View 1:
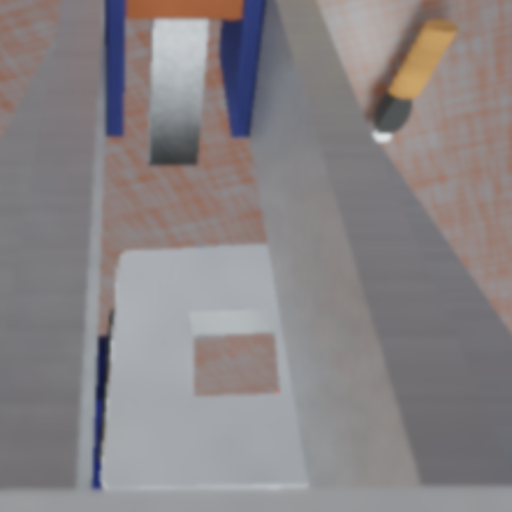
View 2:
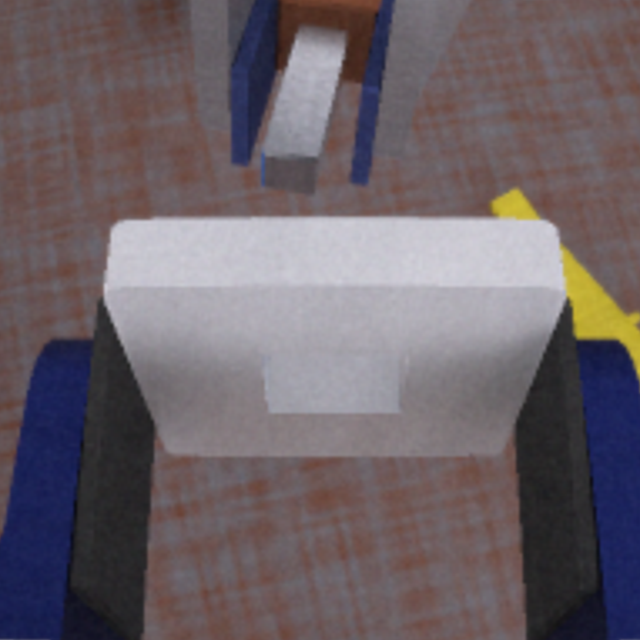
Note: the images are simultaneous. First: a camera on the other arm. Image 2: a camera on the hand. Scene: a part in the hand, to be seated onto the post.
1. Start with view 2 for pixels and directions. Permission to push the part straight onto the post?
No. Swing the part's rear end 10 degrees to the left and 6 degrees toward the viewer, pivoting on its leading end. Turn it 4 degrees clockwise, as seen from its rear end. Shift the part 0.0079 m to the left and 0.0111 m away from the viewer. Then slide it straight on.
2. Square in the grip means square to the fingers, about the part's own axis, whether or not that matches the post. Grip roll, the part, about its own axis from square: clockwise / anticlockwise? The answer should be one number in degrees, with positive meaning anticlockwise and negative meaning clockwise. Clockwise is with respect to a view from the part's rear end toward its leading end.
0
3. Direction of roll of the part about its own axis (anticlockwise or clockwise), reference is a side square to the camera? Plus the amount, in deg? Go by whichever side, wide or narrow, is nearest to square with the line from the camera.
0 degrees
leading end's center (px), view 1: (232, 351)
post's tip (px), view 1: (171, 152)
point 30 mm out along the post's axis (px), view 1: (163, 305)
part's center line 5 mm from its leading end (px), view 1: (235, 369)
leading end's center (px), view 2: (334, 323)
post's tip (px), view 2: (287, 175)
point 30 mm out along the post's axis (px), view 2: (229, 399)
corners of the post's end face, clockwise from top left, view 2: (265, 155), (312, 163), (309, 194), (264, 187)
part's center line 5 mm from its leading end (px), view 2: (334, 373)
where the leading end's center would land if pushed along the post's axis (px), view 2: (375, 123)
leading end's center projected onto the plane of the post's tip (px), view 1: (248, 210)
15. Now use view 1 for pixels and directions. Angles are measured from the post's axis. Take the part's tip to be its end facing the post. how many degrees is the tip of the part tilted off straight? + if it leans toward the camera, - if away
+8°
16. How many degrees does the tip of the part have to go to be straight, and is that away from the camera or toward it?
8°, away from the camera
